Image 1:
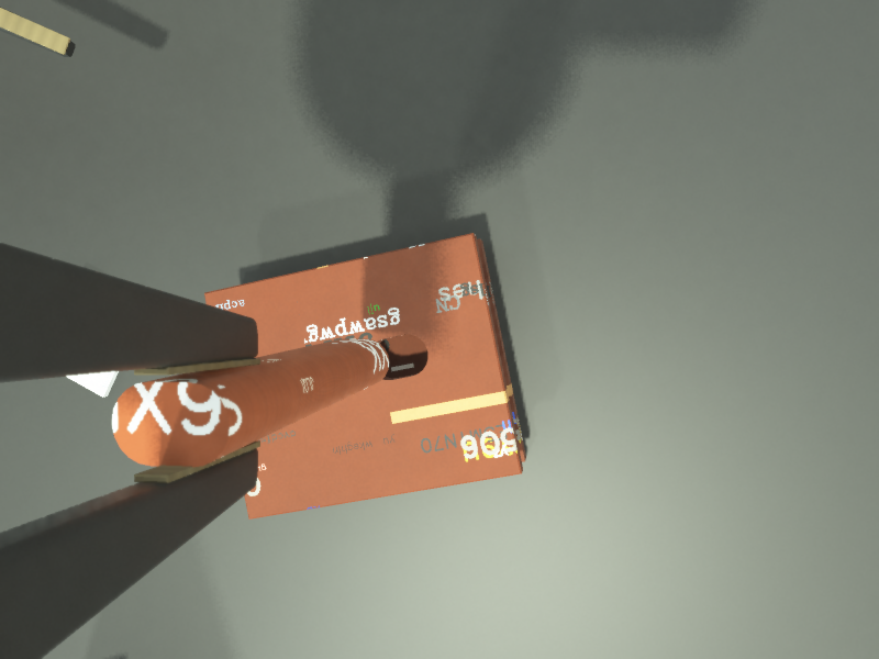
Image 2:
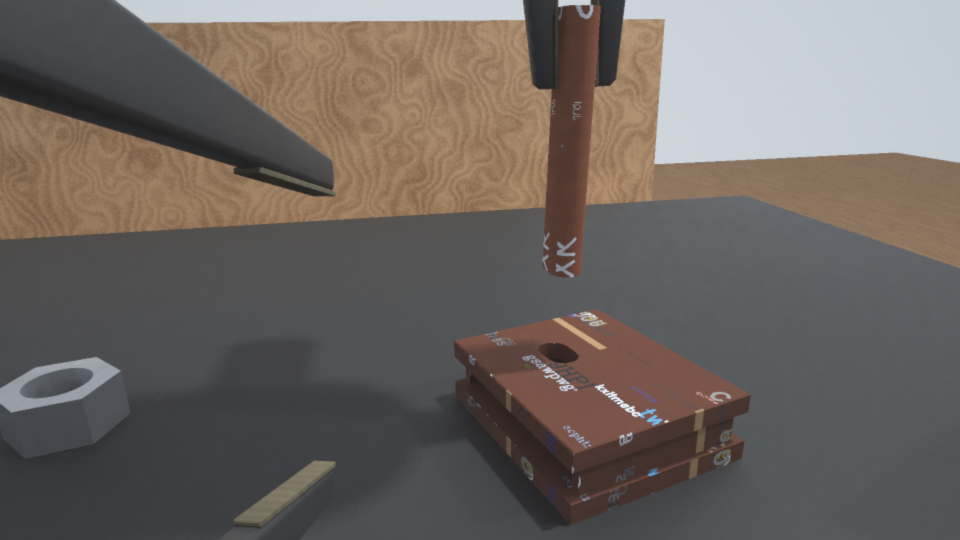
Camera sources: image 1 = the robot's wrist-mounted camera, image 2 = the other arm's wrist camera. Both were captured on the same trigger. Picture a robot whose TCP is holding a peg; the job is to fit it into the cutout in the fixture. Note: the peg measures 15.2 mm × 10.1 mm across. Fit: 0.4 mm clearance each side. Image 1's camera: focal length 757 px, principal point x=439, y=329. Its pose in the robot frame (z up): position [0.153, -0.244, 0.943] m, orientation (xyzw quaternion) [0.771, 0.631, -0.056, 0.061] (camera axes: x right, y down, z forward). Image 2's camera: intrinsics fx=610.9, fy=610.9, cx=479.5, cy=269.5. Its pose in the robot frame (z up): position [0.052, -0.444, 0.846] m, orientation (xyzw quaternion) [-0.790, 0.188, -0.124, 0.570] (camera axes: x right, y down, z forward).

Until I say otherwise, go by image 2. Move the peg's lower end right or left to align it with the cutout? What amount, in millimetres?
left, 0.3 mm
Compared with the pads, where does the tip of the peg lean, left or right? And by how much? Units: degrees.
left, 3 deg
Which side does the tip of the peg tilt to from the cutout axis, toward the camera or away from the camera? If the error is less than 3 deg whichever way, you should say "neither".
neither
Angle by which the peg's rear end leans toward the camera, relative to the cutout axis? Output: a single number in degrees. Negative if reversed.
0
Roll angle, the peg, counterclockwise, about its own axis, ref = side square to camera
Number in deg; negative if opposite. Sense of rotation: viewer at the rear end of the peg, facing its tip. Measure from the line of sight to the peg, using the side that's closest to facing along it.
+23
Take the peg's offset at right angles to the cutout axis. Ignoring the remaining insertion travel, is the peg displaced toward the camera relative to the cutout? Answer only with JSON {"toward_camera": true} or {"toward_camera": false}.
{"toward_camera": true}
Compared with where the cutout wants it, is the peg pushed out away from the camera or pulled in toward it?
Pulled in
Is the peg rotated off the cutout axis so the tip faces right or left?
left
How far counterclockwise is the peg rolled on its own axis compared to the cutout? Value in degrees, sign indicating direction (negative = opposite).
-11
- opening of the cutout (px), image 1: x=397, y=357
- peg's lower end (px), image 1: x=355, y=362
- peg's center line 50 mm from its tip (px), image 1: x=260, y=393
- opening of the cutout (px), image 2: x=558, y=352
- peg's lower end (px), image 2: x=561, y=269
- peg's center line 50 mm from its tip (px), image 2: x=571, y=105
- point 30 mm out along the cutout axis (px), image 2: x=560, y=267
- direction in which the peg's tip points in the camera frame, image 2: [-0.02, 0.94, 0.33]
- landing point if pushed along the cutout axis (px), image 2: x=559, y=356
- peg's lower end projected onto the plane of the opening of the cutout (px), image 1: x=387, y=354
